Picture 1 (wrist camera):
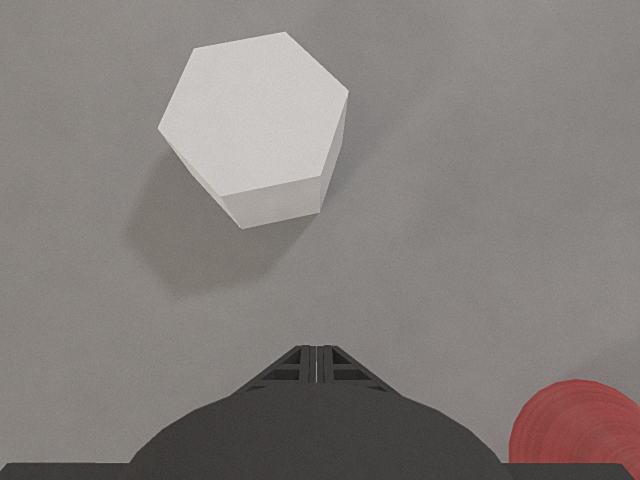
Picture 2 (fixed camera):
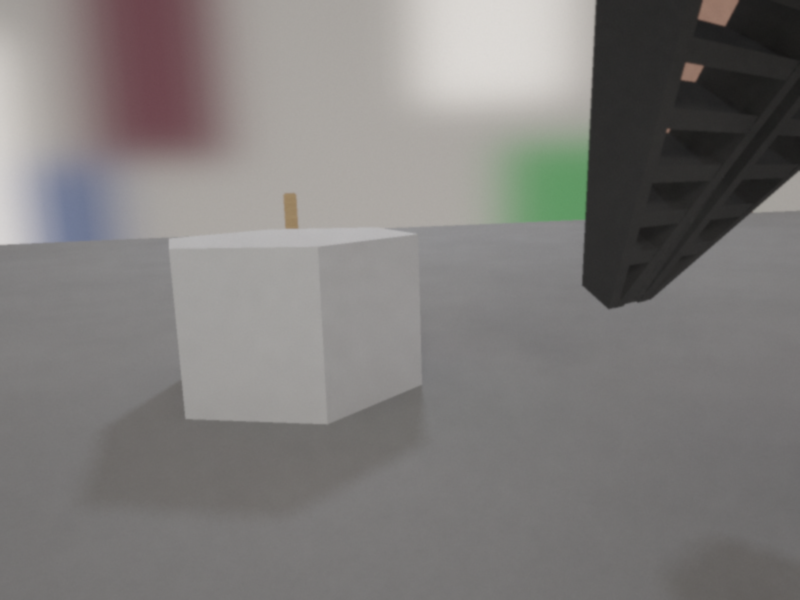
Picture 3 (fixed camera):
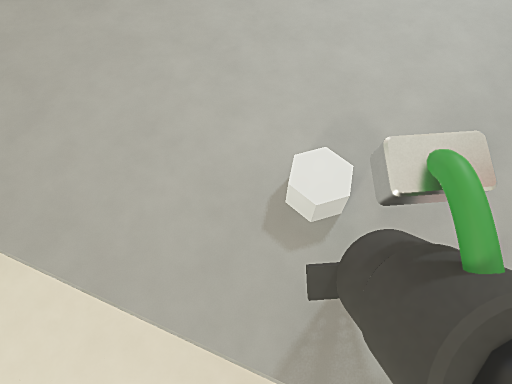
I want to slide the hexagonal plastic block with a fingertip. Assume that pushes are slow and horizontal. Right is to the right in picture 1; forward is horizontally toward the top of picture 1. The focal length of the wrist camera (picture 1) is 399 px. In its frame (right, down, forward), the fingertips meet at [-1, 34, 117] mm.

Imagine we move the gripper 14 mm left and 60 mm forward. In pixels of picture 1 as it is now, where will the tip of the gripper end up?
[273, 165]

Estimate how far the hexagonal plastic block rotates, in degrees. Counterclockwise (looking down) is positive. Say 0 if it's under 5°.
0

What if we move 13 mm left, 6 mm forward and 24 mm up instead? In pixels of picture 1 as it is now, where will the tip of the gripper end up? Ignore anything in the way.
[264, 331]

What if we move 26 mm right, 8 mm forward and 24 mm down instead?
[388, 330]

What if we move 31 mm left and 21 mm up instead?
[187, 357]
